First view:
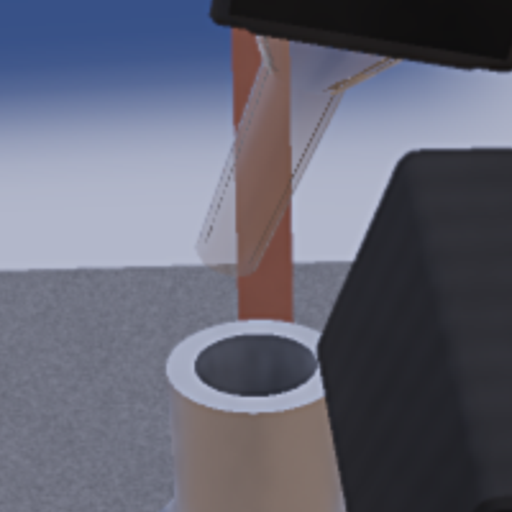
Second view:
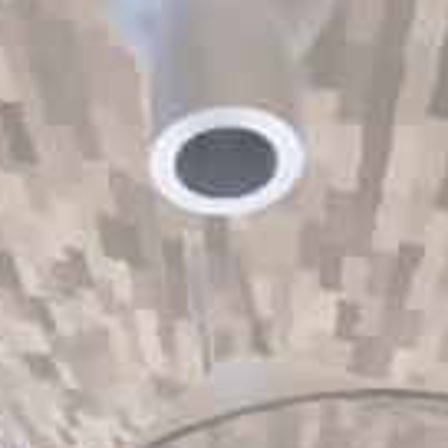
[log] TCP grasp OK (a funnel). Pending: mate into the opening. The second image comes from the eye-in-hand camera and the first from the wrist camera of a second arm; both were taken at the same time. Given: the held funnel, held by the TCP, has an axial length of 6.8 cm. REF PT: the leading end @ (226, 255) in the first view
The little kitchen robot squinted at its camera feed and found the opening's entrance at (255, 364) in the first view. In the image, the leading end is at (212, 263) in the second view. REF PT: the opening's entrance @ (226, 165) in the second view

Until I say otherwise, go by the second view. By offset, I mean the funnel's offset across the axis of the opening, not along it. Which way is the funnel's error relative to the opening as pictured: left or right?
Left
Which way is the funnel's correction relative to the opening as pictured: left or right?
Right
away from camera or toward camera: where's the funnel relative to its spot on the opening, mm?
away from camera, 2.9 mm
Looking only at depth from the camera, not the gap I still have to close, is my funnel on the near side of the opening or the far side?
It's on the far side.
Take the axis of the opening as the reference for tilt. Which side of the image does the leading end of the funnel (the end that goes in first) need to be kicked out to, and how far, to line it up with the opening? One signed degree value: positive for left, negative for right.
-7°
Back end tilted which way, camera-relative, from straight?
Toward the camera.
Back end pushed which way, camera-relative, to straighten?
Away from the camera.
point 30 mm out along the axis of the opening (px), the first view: (247, 123)
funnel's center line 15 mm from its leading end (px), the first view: (272, 147)
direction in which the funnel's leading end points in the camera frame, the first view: [-0.20, 0.74, 0.65]
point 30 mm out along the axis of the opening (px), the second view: (234, 365)
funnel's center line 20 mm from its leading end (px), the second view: (236, 359)
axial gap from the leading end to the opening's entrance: 13.1 mm
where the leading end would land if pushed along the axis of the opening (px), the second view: (209, 180)
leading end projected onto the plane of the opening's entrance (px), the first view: (230, 354)
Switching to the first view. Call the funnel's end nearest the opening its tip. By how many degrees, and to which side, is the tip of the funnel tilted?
21° to the left
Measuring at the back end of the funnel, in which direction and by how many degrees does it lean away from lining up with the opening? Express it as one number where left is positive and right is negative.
-21°
